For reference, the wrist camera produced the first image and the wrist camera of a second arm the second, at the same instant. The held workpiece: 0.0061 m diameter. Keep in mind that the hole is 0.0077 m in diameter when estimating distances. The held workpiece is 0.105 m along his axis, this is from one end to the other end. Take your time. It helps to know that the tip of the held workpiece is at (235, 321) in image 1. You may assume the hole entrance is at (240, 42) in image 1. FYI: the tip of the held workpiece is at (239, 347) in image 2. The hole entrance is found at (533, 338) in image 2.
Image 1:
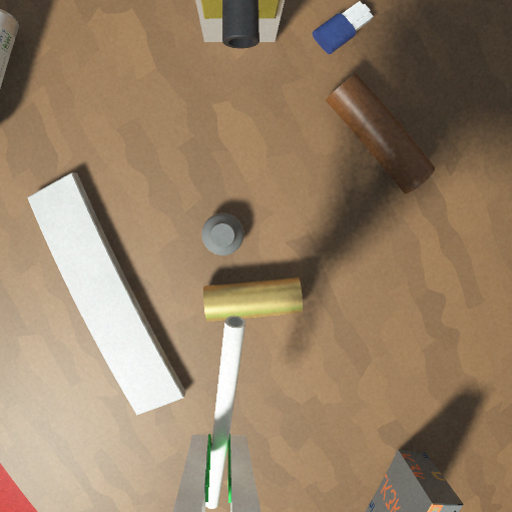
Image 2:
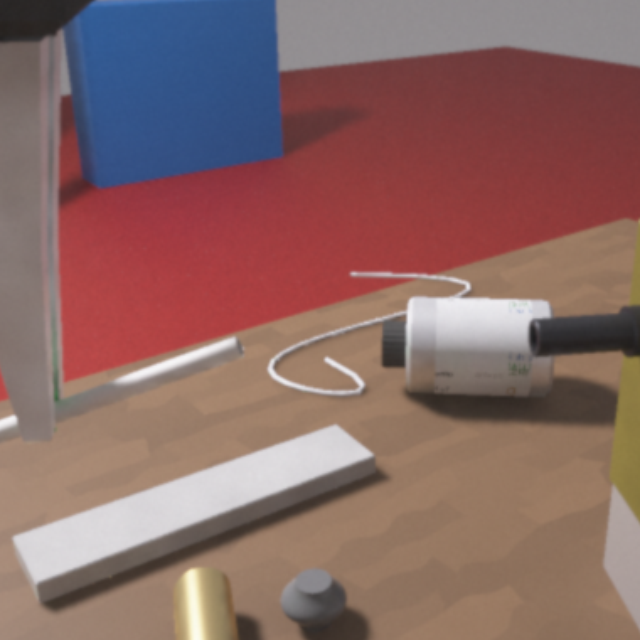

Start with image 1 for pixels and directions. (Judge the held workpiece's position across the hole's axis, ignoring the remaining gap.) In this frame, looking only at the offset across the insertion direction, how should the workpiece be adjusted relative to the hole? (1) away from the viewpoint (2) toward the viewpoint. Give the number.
1

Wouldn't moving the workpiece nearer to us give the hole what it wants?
No

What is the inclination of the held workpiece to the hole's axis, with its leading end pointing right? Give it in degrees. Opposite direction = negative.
5

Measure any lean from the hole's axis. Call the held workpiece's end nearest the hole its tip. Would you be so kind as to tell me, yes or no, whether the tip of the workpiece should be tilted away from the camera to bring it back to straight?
Yes

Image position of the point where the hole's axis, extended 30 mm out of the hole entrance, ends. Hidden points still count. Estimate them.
(241, 139)

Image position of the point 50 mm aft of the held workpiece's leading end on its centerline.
(221, 430)

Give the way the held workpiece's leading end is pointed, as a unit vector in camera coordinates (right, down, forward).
[0.09, -0.93, -0.34]

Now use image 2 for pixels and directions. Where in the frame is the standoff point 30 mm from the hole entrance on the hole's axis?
(430, 345)

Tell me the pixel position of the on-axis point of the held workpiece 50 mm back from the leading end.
(73, 406)

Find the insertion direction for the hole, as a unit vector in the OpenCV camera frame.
[0.99, -0.06, 0.15]

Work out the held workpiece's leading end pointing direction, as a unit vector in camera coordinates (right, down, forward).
[0.94, -0.33, -0.08]

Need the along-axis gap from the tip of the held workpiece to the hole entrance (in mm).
83.1 mm

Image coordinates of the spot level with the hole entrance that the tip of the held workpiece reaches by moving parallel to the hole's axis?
(531, 327)

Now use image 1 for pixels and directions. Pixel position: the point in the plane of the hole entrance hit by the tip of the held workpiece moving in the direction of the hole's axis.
(235, 39)

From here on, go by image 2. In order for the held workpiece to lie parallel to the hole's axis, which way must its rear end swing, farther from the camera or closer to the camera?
Closer

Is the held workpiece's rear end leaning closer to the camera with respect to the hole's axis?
No
